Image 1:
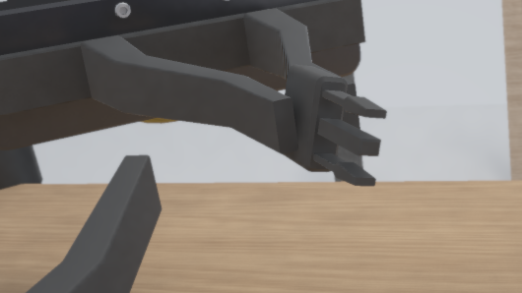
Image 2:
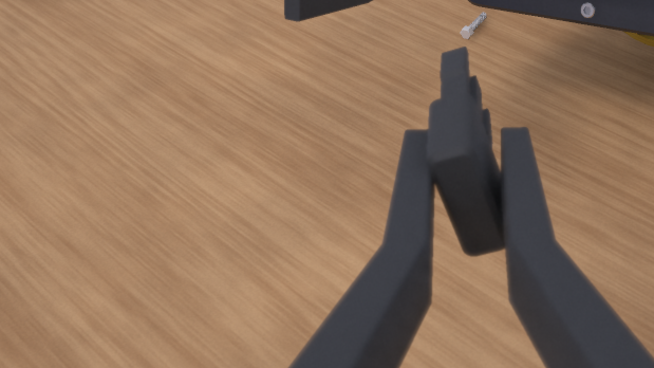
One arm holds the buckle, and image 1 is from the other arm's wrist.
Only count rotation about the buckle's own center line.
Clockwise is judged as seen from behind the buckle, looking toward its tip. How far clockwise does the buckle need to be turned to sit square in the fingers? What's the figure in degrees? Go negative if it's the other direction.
16.4

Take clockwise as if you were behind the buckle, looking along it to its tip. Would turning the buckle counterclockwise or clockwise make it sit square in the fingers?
clockwise

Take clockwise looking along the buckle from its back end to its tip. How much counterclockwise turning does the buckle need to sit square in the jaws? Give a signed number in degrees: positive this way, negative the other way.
-16.4

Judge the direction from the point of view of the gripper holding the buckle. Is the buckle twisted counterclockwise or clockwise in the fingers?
counterclockwise
